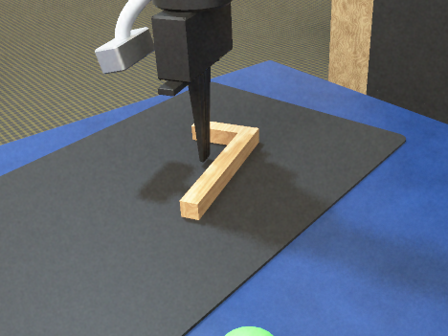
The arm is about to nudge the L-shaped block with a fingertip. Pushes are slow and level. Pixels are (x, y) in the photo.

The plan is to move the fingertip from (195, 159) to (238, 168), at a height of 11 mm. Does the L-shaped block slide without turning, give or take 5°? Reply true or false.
false
